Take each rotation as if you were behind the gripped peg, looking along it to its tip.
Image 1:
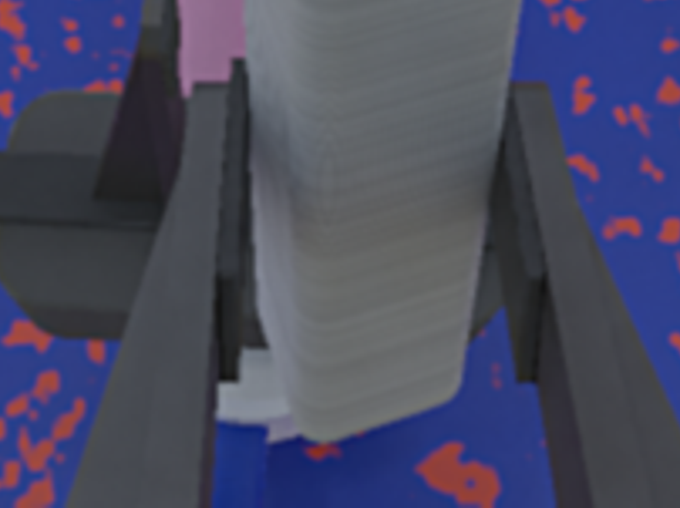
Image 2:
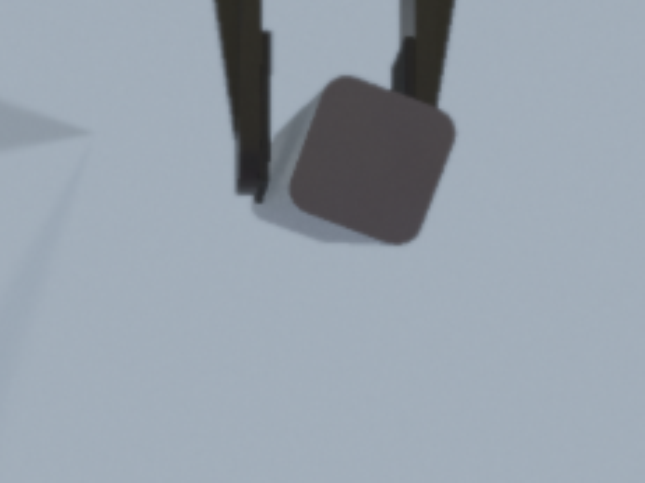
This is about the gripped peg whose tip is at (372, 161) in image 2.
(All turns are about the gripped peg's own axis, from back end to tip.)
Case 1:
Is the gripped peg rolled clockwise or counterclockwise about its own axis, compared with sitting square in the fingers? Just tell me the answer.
Counterclockwise

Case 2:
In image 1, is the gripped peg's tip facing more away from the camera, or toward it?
Away

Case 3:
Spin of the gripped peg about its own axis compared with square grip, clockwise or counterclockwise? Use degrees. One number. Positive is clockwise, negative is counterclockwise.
-18.0
